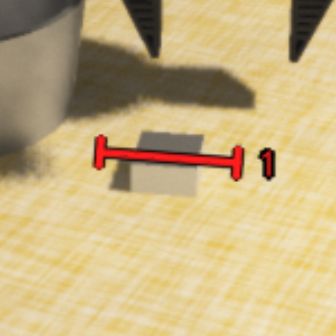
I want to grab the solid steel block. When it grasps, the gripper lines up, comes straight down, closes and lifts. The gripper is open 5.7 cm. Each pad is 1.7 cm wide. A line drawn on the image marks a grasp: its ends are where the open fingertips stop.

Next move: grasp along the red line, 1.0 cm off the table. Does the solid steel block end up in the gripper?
Yes
